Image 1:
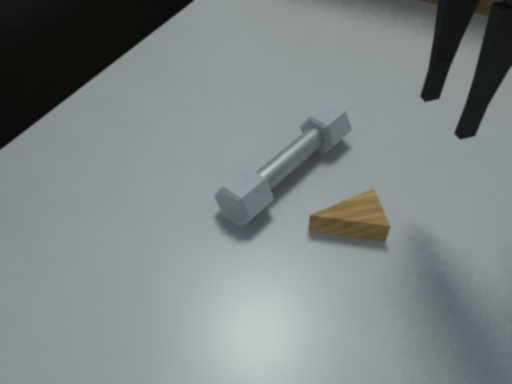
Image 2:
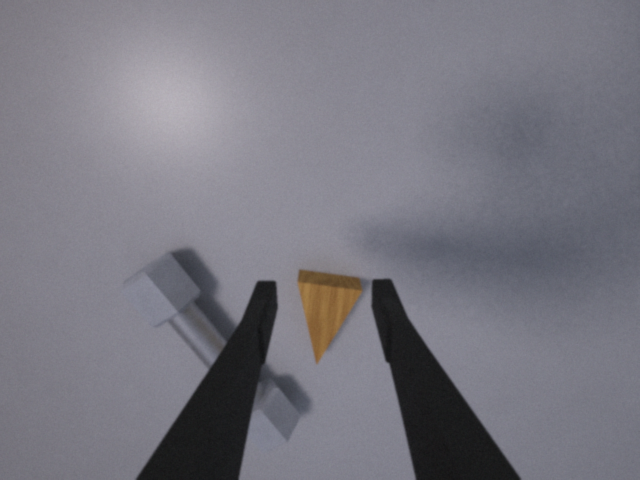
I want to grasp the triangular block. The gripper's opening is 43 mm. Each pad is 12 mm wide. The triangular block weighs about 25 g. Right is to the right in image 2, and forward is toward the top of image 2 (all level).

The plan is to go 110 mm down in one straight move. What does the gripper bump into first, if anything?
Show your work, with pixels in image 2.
Path of the gripper's tip: (324, 294) to (323, 227)
Height above the table: 121 mm to 11 mm
Nothing is in the way.
Answer: Nothing
